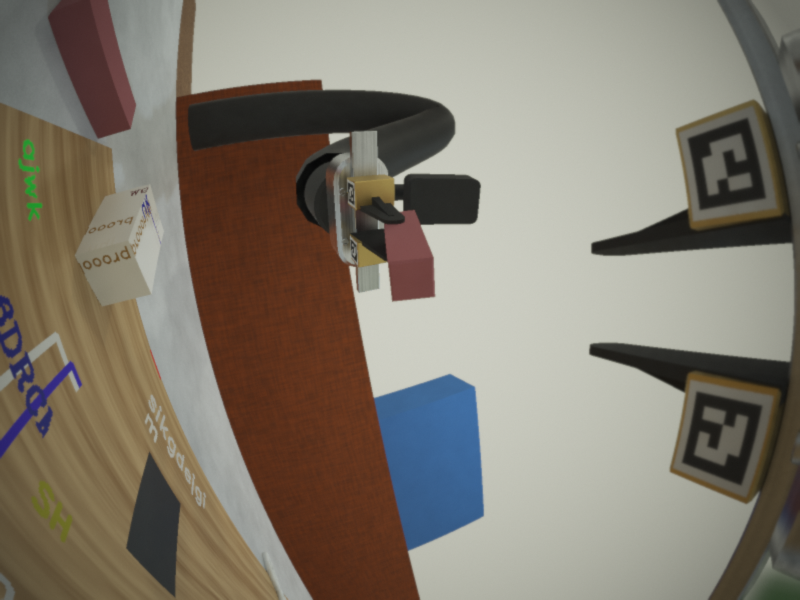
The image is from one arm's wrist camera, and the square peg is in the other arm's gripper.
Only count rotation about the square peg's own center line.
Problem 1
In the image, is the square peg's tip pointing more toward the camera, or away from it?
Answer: Toward
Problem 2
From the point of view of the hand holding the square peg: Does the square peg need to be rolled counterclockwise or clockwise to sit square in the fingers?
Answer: Counterclockwise
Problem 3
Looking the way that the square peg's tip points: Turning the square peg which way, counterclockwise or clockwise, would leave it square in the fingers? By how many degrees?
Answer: Counterclockwise, 5°
